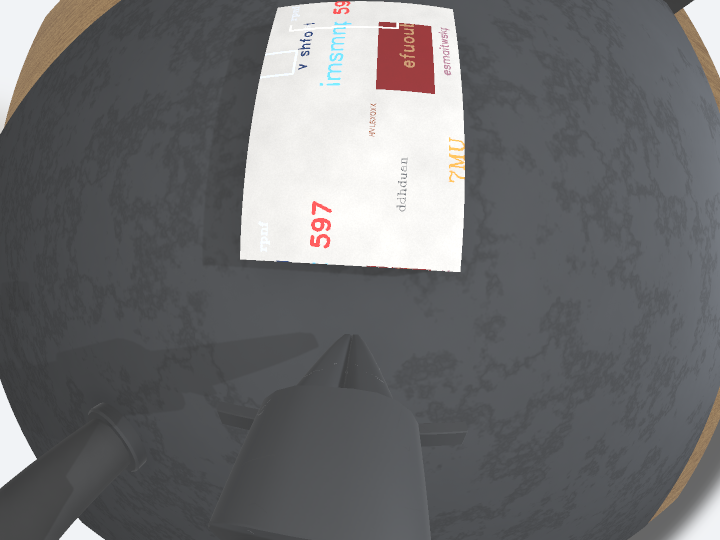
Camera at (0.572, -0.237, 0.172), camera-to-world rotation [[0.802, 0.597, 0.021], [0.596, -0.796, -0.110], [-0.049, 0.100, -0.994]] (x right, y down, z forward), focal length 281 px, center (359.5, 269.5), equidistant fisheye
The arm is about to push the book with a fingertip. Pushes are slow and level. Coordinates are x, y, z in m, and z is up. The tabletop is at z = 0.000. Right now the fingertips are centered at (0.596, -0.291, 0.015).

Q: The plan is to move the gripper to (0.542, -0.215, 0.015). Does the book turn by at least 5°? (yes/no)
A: no

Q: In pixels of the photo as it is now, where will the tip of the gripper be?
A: (354, 179)

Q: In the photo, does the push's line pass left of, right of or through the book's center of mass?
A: Through it
